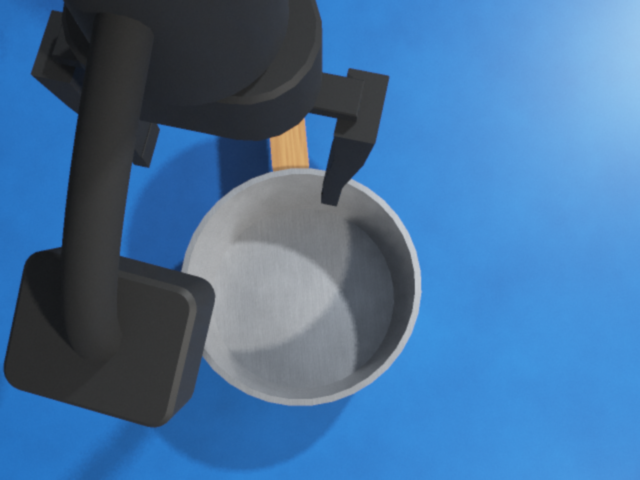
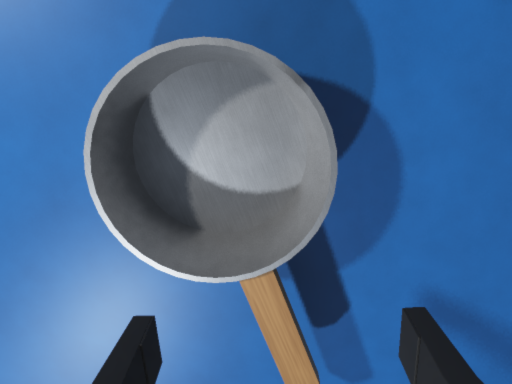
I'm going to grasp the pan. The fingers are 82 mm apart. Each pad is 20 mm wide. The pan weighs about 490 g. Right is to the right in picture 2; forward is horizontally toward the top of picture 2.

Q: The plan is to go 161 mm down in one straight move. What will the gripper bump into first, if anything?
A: The pan
